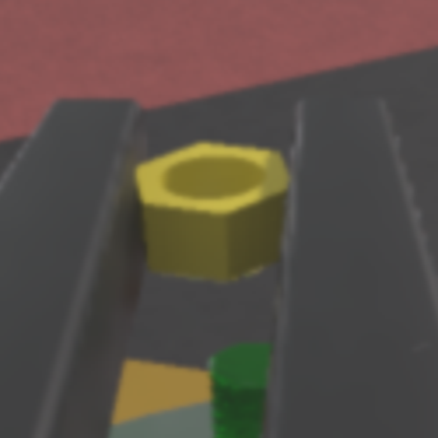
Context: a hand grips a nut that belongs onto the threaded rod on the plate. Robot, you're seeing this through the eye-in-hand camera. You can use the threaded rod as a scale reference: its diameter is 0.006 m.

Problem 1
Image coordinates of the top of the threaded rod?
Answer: [252, 362]

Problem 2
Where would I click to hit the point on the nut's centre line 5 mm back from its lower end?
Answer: [212, 178]

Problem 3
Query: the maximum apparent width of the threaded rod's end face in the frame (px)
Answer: 87 px

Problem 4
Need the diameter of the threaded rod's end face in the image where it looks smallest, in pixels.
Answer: 42 px

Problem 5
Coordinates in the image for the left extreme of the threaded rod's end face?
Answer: [208, 364]

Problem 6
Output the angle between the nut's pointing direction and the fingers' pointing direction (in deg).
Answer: 90°

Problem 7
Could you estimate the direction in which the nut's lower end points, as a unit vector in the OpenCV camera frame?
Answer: [0.02, 0.91, 0.41]

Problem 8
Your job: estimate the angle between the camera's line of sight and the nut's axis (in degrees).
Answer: 64°

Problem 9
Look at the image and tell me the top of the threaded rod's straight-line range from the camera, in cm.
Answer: 16.5 cm

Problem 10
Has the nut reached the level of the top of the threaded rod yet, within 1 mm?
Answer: no

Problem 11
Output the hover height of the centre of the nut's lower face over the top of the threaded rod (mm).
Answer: 8 mm

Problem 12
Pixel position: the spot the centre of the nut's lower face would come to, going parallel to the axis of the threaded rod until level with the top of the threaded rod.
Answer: [221, 351]

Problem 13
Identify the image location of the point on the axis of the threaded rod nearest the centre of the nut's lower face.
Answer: [248, 258]

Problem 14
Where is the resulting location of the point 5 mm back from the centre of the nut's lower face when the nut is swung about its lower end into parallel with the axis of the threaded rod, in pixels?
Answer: [213, 178]

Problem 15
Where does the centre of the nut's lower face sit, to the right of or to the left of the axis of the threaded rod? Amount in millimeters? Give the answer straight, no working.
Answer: left, 2 mm

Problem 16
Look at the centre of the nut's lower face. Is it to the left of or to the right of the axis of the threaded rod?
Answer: left

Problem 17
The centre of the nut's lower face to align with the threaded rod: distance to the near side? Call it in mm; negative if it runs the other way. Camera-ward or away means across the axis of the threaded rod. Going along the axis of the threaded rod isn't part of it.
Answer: 2

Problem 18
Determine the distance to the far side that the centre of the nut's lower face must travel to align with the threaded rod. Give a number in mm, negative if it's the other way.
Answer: -2
